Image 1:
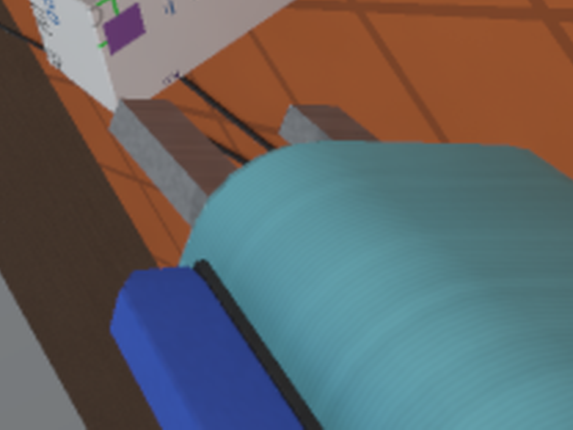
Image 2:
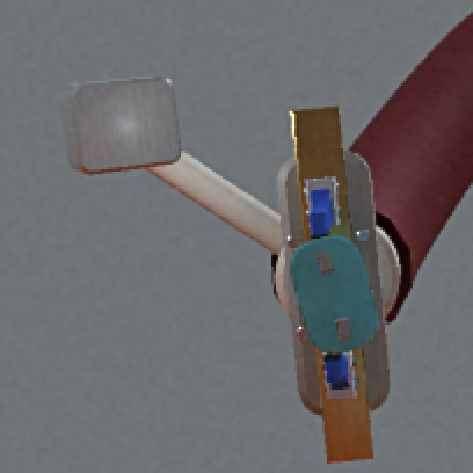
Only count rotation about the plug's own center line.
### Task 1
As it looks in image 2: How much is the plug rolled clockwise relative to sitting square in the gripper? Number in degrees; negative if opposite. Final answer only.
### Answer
-10.0
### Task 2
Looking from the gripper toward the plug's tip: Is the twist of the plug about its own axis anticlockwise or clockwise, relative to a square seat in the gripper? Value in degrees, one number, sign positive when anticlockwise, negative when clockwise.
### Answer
-10.0
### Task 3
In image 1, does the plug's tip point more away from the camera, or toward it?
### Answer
Away
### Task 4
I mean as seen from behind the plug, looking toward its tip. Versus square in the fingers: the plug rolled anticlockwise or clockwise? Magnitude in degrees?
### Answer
Clockwise, 10.0 degrees
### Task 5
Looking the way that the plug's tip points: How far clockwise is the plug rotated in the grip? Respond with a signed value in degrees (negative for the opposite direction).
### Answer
+10.0
